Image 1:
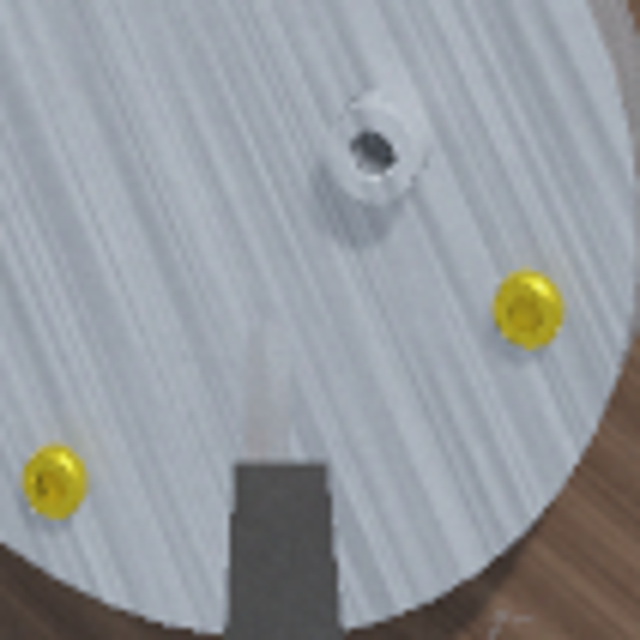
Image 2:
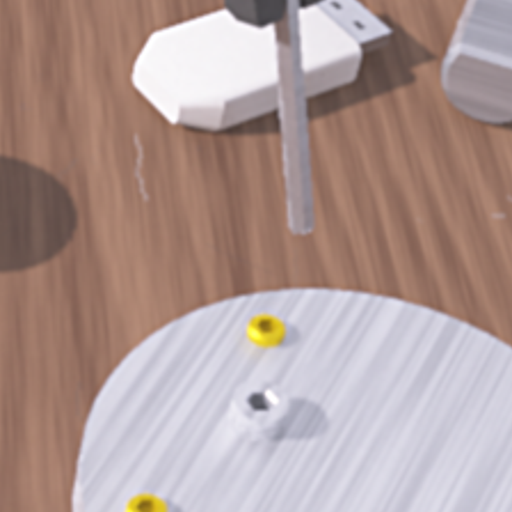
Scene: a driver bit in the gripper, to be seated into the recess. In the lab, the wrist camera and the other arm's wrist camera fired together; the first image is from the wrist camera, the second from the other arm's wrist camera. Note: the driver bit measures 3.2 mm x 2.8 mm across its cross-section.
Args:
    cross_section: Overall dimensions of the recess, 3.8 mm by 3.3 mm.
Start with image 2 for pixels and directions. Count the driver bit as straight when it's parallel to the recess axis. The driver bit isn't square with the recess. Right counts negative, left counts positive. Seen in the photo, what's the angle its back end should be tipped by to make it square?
-17°
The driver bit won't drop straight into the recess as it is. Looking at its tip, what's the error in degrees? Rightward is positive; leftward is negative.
+17°
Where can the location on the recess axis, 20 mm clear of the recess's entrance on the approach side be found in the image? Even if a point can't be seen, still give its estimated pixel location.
(290, 293)
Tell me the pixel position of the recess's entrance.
(261, 400)
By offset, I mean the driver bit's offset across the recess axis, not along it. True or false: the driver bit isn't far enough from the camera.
False
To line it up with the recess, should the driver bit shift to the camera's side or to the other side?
the camera's side
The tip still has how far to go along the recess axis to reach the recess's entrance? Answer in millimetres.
29 mm
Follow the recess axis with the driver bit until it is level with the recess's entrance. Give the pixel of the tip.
(258, 389)
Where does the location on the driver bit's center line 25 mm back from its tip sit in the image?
(287, 33)
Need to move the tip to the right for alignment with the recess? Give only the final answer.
Yes
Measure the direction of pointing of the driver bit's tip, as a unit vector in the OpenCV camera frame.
[0.15, 0.81, 0.56]
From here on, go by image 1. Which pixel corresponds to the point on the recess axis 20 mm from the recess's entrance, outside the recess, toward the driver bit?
(286, 265)
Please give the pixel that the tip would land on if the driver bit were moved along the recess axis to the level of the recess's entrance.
(393, 171)
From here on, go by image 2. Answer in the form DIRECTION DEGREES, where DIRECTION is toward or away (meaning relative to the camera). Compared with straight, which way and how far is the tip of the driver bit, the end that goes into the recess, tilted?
toward 11
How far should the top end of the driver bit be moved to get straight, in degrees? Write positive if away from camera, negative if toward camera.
-11°
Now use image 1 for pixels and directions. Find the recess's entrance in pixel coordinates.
(371, 155)
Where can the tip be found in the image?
(267, 342)
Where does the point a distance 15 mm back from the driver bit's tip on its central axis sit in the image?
(268, 449)
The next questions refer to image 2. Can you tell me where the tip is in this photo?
(302, 228)
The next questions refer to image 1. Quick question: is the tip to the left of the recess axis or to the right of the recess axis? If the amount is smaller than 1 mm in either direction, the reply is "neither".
Right
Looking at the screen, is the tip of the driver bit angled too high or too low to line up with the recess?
Too low
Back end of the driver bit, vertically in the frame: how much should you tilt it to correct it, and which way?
3°, down
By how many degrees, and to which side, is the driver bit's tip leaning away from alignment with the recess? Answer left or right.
20 degrees, left
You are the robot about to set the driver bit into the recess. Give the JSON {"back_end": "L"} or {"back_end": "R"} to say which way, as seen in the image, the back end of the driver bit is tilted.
{"back_end": "R"}
